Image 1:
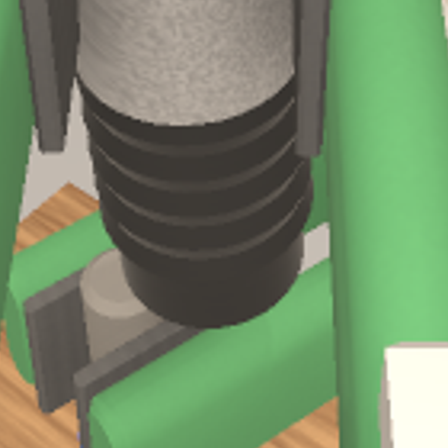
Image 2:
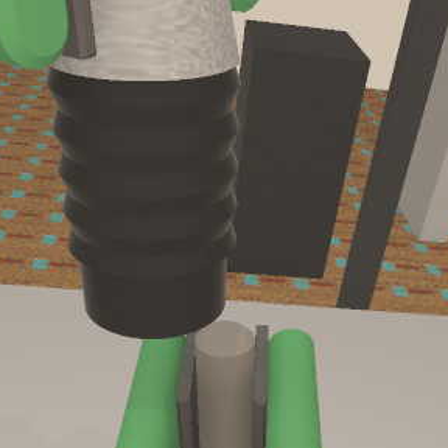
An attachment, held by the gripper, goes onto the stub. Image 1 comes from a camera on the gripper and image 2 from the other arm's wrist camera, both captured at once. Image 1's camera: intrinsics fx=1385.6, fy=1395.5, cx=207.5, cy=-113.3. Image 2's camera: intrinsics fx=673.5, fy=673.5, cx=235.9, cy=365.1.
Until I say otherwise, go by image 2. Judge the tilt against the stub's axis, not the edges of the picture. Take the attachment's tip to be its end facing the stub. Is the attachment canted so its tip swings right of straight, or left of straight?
Left

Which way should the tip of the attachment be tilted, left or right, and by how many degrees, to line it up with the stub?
Right, 1.7 degrees

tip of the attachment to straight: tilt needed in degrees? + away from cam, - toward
+1.6°

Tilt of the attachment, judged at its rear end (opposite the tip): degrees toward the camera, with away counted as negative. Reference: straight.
-1.6°

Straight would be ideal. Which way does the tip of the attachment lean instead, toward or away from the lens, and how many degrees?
Toward the lens, 1.6°

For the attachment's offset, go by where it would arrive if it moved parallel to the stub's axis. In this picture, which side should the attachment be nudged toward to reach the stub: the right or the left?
It should be nudged toward the right.

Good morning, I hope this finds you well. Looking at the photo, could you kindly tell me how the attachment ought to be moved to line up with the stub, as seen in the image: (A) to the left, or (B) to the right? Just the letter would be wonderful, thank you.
B

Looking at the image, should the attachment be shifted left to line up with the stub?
No

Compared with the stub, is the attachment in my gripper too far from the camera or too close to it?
It's too close to the camera.

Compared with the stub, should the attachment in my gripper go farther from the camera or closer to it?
It should go farther from the camera.
